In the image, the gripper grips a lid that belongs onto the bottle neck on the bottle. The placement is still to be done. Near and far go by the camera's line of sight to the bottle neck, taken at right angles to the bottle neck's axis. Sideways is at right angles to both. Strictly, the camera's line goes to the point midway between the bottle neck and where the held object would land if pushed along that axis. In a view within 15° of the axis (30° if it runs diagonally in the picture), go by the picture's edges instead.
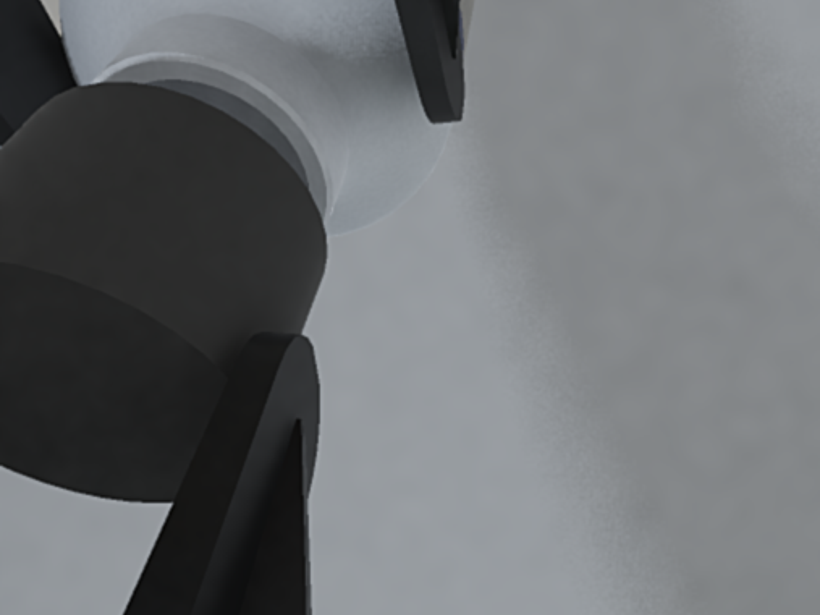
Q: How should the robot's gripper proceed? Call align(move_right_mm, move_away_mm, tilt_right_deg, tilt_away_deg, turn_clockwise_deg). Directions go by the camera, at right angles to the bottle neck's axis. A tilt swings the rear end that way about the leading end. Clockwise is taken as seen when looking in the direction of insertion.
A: align(0.1, 0.0, 1, -3, 0)
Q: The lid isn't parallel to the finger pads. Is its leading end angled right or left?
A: Right
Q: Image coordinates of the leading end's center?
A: [180, 220]
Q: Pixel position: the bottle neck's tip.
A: [206, 178]
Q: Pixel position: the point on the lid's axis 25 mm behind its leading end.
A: [79, 384]
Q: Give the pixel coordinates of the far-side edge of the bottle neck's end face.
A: [163, 251]
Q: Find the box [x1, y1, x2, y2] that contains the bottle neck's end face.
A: [79, 60, 326, 272]
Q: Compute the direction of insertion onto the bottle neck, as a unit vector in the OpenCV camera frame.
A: [0.03, -0.71, 0.70]
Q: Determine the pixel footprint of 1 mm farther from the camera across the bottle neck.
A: 6.2
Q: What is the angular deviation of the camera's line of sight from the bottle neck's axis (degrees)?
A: 39°
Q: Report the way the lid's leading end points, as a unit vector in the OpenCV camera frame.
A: [0.08, -0.74, 0.67]
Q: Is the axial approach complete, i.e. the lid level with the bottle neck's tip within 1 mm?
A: No
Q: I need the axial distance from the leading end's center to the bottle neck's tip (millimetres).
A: 9.1 mm
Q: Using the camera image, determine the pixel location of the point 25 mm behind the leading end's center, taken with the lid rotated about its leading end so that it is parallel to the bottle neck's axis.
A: [87, 377]
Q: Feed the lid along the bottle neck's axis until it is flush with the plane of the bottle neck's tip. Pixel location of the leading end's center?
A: [205, 178]
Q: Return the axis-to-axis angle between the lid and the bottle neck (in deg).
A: 4°
